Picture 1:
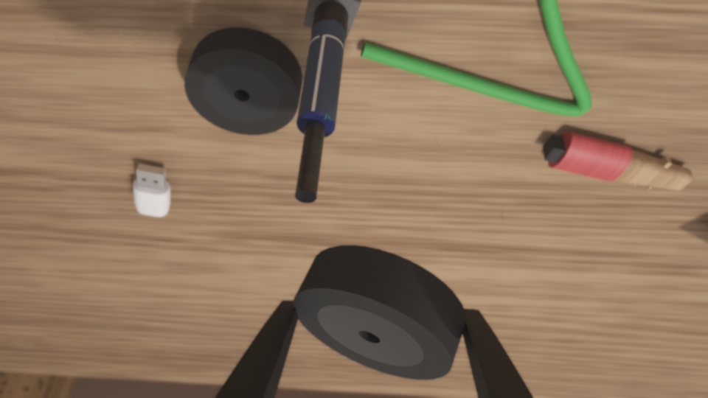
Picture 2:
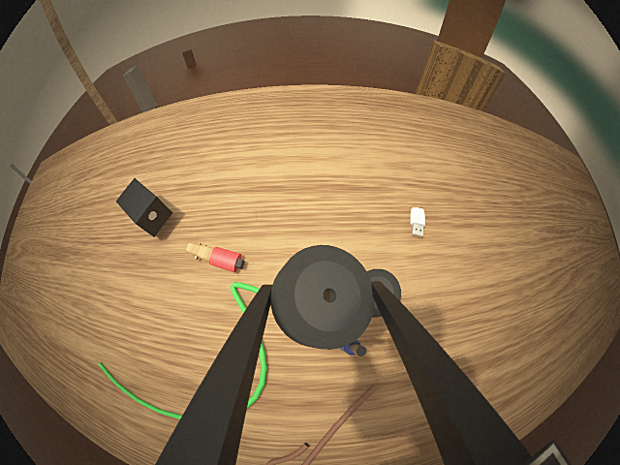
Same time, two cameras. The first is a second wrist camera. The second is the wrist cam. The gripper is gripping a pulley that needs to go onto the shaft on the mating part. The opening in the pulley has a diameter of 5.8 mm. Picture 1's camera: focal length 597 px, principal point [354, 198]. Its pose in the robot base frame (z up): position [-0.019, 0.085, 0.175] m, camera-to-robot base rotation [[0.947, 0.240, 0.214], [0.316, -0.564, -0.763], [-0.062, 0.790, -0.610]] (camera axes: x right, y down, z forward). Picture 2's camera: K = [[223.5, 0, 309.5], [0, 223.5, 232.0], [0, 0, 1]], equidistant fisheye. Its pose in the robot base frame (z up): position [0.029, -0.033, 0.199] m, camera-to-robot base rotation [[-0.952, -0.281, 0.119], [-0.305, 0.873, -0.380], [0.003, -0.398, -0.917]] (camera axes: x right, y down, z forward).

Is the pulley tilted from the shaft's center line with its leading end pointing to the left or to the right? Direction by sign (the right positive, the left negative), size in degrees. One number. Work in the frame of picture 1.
19

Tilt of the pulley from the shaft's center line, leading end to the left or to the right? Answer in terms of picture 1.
Right

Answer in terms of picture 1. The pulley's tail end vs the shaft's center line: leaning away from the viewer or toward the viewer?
Away

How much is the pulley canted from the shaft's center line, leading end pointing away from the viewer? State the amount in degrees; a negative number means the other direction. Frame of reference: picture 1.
-3

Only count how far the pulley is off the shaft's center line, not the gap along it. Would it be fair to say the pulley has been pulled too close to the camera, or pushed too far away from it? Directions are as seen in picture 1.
pushed

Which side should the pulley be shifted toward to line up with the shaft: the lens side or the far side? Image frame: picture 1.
the lens side
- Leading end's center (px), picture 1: [387, 292]
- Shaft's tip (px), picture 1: [305, 196]
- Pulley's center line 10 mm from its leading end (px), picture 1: [373, 326]
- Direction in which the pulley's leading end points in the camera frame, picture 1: [0.38, -0.75, 0.54]
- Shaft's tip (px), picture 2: [361, 351]
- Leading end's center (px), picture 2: [317, 300]
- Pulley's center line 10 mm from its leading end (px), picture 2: [326, 296]
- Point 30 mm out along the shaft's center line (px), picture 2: [380, 359]
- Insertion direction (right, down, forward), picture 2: [0.00, 0.40, 0.92]
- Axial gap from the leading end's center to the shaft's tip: 11 mm
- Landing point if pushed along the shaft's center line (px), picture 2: [316, 302]
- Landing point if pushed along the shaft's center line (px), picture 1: [389, 257]

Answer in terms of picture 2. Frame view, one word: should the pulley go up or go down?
down

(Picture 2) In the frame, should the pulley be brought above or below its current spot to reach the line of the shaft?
Below

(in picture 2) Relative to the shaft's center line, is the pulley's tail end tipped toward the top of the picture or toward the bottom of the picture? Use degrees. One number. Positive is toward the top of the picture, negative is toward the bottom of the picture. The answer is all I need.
2

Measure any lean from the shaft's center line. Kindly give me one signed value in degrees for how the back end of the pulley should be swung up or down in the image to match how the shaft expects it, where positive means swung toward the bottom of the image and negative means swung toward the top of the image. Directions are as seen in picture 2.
+2°
